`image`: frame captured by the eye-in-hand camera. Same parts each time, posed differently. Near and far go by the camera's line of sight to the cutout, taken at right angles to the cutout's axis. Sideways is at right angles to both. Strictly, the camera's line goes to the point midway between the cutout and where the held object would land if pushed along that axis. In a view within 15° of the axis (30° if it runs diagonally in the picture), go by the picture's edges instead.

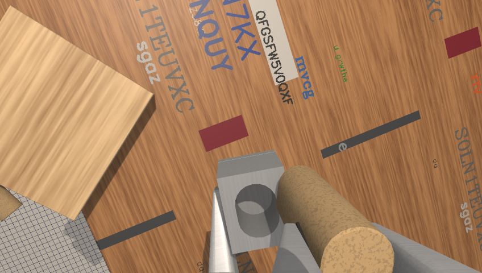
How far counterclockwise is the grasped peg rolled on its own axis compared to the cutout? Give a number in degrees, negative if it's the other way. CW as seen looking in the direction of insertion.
-16

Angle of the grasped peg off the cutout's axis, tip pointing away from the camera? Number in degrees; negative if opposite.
2

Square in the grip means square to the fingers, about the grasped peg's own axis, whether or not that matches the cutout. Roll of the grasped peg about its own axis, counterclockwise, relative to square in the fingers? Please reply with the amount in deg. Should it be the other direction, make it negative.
-6

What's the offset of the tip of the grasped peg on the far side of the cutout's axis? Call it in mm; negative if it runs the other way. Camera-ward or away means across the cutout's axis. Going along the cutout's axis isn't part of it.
-3
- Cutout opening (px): (257, 211)
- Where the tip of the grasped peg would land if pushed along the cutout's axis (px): (296, 190)
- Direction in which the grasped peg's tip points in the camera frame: [-0.05, -0.16, 0.99]

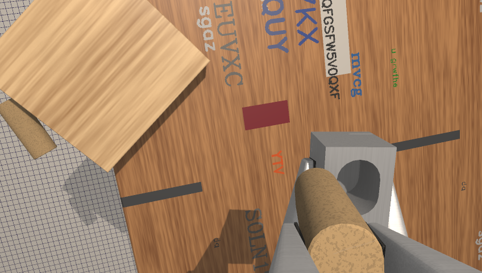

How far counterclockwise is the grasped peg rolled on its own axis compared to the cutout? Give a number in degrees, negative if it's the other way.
5

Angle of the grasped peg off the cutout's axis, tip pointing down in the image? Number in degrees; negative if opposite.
5

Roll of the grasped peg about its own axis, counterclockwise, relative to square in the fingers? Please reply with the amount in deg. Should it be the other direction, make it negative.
5

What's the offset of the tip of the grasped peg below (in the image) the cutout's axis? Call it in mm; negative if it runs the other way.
3
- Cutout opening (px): (357, 188)
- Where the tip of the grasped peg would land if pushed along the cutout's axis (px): (315, 194)
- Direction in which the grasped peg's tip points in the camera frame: [0.12, -0.13, 0.98]

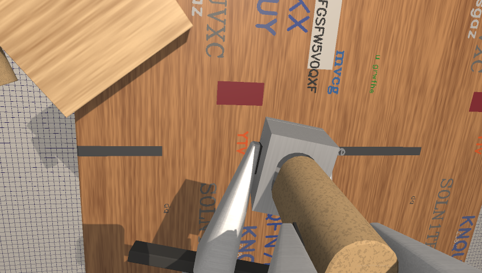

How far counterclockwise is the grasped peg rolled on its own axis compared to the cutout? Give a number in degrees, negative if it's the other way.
-8

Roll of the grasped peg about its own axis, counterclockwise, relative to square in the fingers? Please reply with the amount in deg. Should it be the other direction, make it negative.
-20

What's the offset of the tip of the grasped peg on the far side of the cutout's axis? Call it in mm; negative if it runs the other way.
0
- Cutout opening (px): (294, 180)
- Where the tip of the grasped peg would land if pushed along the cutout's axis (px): (294, 180)
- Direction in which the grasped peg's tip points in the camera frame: [-0.07, -0.27, 0.96]

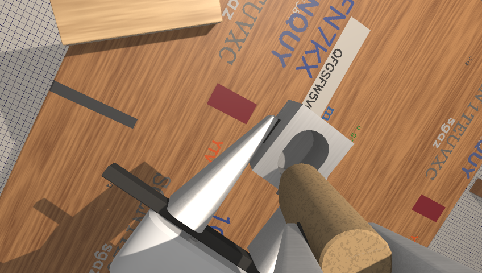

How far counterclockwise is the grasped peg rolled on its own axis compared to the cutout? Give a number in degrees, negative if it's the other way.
37

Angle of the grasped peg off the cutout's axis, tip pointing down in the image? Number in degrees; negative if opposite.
0

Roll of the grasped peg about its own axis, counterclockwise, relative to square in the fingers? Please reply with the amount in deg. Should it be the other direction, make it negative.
0

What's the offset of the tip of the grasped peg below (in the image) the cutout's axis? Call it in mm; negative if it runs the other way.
13
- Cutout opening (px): (303, 157)
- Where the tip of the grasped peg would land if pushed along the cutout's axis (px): (295, 185)
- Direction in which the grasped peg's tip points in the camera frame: [-0.03, -0.18, 0.98]

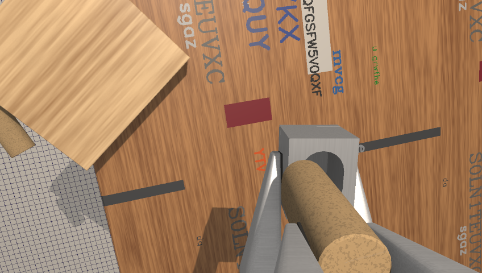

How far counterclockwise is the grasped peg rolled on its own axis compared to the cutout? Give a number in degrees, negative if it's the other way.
0

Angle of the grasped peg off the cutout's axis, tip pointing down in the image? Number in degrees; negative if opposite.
0

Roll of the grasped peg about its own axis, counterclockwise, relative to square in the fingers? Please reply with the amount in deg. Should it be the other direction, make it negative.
0

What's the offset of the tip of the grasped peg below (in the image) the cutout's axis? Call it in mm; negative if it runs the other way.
3
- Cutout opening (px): (321, 180)
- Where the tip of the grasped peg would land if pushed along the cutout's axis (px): (301, 186)
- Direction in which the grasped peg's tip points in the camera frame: [-0.01, -0.22, 0.97]

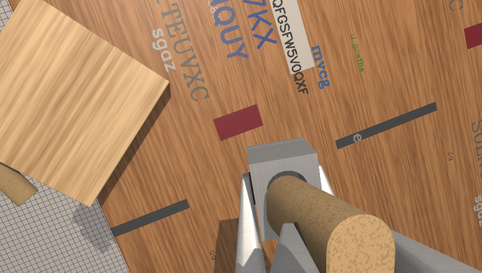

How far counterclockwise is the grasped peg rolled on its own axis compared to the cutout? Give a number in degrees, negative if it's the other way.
-10

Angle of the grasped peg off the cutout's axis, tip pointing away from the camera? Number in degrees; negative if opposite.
7

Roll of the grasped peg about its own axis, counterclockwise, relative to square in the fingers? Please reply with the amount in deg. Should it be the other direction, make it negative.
1

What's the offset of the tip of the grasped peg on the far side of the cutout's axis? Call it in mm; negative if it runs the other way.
1
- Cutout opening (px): (288, 198)
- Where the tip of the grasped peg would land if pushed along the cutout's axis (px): (285, 201)
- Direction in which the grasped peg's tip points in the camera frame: [-0.15, -0.04, 0.99]

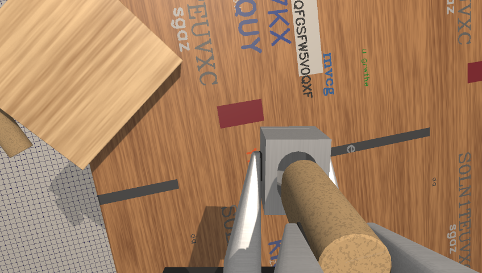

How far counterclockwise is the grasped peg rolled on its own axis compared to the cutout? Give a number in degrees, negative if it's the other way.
0

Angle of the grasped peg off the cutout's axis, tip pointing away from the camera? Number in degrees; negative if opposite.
0

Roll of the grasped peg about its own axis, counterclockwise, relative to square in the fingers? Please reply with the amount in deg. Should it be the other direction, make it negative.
0

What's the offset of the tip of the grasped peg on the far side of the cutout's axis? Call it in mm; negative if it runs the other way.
0
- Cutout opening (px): (297, 178)
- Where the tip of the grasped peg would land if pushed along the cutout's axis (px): (297, 178)
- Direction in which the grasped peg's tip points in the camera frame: [-0.01, -0.22, 0.97]

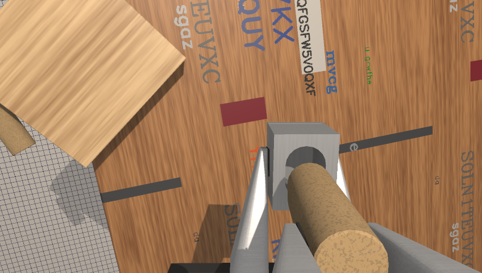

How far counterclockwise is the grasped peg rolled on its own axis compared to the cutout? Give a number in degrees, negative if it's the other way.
2

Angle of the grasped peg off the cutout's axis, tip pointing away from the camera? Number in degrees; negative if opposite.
4

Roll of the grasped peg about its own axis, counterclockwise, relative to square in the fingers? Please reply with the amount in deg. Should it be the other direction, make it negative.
2

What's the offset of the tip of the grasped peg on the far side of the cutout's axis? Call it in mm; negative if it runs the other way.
3
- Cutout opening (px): (305, 173)
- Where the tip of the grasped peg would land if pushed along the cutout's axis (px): (303, 181)
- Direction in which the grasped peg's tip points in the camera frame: [0.05, -0.19, 0.98]
